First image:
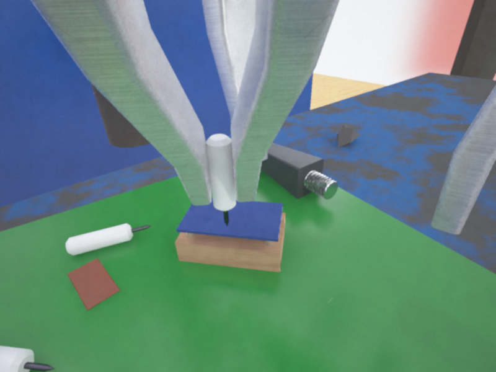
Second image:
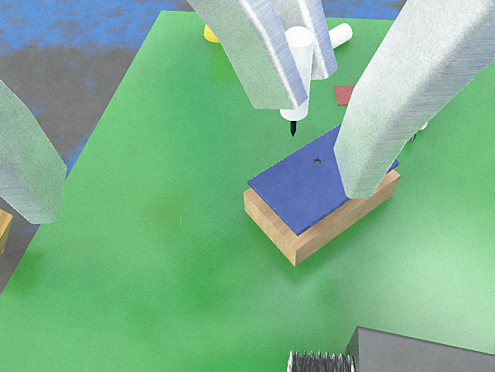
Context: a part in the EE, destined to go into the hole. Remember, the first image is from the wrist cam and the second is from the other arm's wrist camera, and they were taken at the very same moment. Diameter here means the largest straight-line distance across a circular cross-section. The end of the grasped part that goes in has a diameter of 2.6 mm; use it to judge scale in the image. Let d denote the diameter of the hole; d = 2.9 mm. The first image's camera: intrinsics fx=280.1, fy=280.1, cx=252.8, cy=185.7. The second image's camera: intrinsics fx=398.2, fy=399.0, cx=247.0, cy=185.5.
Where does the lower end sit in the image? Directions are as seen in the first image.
x=227, y=226

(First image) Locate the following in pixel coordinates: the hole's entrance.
x=226, y=221

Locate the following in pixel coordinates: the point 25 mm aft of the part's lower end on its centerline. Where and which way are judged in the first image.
x=223, y=186

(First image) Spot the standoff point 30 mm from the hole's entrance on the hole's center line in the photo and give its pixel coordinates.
x=222, y=177

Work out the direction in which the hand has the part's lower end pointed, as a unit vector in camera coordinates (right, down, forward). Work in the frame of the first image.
[0.03, 0.85, 0.53]

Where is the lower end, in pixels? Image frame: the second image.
x=292, y=136

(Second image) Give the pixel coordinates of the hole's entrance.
x=317, y=160

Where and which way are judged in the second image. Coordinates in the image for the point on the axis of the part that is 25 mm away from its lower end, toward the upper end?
x=294, y=92

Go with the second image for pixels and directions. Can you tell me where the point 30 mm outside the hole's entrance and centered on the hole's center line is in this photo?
x=324, y=109

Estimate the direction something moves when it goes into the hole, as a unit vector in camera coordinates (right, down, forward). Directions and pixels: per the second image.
[0.06, 0.60, 0.80]

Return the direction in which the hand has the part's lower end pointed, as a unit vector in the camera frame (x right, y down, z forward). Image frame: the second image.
[0.06, 0.60, 0.80]

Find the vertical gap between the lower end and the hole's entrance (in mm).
8

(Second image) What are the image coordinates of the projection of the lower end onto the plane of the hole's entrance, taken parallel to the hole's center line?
x=292, y=148

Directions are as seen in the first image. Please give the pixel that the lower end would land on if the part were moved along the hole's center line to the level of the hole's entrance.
x=228, y=236

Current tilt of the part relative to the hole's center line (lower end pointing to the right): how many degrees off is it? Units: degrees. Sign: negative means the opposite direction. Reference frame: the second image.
0

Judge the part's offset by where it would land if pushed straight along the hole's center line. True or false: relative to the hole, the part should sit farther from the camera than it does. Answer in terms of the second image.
False

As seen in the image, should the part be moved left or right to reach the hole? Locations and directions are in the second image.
Right
